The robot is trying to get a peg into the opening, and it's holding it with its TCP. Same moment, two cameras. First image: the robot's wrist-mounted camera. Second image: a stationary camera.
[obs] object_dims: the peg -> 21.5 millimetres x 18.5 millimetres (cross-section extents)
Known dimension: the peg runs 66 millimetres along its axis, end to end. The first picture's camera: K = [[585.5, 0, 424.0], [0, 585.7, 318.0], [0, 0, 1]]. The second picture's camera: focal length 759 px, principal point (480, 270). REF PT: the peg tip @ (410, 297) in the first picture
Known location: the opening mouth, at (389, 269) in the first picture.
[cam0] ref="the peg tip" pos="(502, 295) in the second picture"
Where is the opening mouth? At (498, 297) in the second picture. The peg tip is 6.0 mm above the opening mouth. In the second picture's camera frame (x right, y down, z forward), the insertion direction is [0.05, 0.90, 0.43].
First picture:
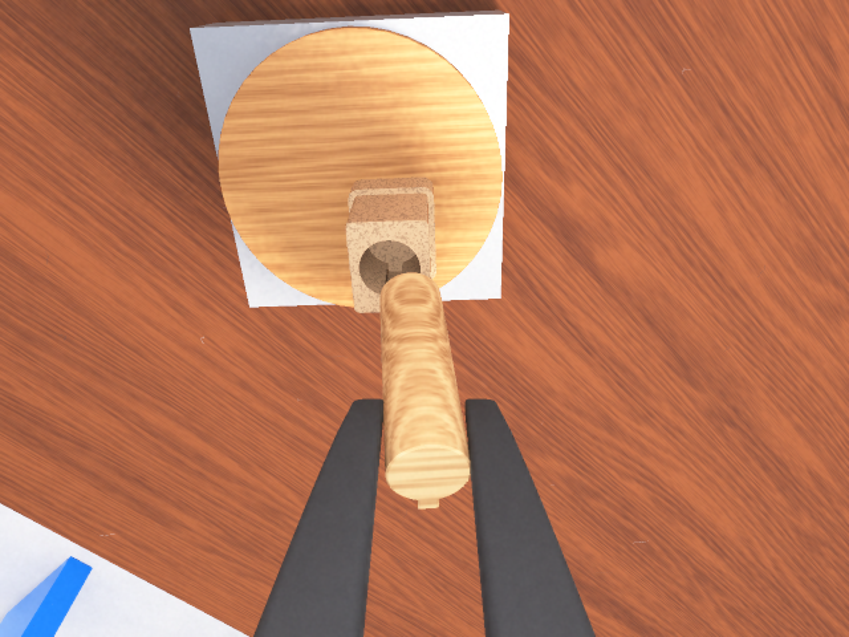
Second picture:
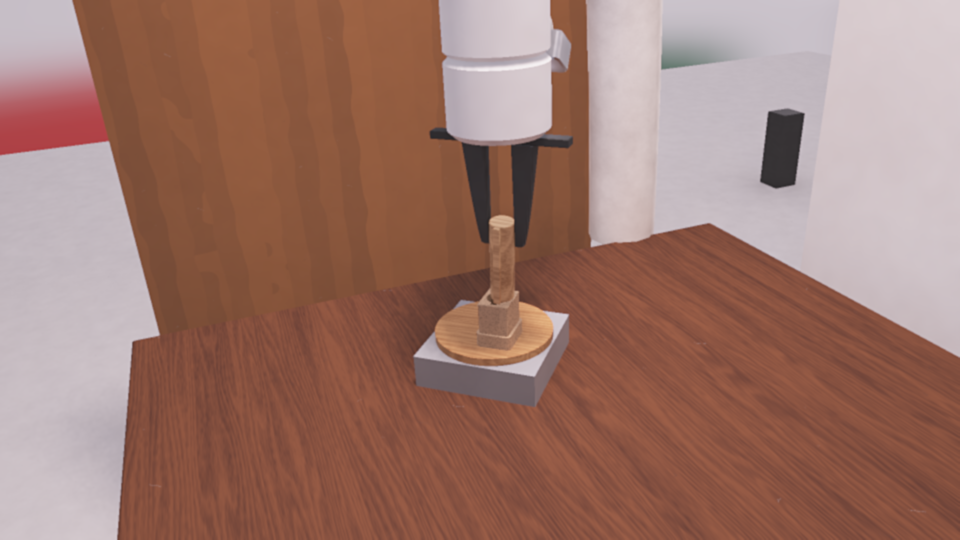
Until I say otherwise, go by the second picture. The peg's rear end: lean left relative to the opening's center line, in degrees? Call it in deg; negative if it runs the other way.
-1
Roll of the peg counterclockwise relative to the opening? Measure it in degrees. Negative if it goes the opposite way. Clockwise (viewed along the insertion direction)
-2
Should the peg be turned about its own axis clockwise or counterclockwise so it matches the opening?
counterclockwise
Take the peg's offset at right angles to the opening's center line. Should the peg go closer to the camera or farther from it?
Farther
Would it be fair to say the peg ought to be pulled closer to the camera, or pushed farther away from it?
pushed
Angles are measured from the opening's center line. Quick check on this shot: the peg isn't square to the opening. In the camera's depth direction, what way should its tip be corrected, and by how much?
Toward the camera, 8°
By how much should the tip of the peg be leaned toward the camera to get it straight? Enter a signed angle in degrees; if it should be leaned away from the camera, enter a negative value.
8°
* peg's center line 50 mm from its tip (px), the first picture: (423, 419)
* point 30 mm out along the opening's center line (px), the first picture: (383, 318)
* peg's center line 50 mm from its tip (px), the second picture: (502, 240)
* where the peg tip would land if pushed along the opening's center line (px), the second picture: (502, 302)
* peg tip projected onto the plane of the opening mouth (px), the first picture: (410, 288)
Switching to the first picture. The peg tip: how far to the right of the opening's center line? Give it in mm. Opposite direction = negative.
6.9
